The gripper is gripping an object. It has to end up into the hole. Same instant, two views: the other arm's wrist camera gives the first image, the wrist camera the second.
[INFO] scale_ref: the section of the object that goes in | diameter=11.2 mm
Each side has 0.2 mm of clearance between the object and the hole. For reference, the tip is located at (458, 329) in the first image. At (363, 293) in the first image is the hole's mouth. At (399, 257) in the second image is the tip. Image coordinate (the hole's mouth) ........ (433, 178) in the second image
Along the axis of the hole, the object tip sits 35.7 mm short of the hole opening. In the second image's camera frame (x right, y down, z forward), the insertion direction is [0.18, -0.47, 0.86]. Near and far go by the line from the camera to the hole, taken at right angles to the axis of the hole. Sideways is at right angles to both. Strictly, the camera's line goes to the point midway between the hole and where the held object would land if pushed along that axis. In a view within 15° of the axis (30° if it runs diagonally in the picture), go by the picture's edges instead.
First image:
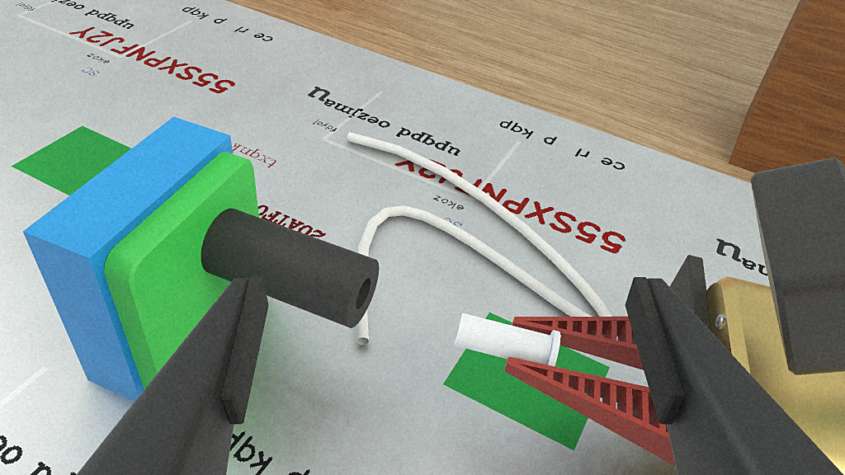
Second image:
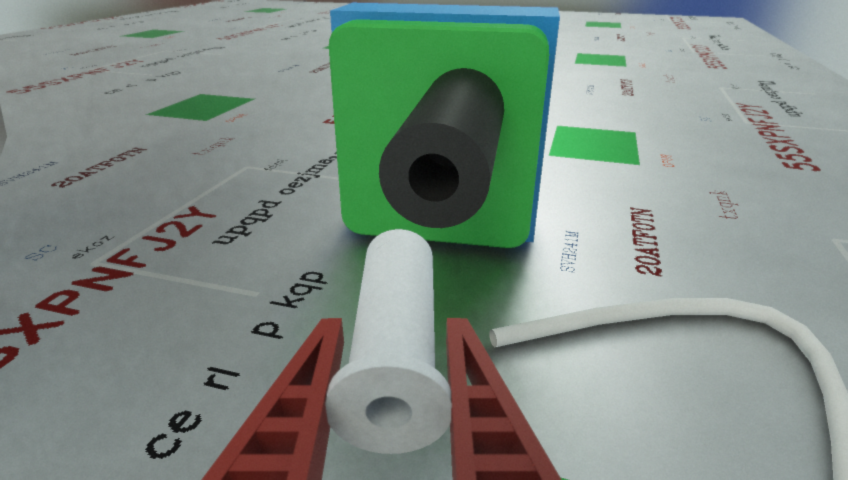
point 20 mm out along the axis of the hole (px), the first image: (415, 313)
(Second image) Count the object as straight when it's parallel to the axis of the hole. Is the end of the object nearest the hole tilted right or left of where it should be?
left
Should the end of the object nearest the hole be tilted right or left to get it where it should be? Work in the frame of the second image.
right
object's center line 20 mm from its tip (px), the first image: (516, 343)
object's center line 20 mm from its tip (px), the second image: (393, 337)
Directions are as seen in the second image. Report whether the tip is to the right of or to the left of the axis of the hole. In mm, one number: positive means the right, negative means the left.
0
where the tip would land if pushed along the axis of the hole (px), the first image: (363, 293)
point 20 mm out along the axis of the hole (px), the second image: (416, 216)
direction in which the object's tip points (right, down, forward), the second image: [0.00, -0.53, 0.85]
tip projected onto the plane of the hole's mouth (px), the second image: (434, 178)
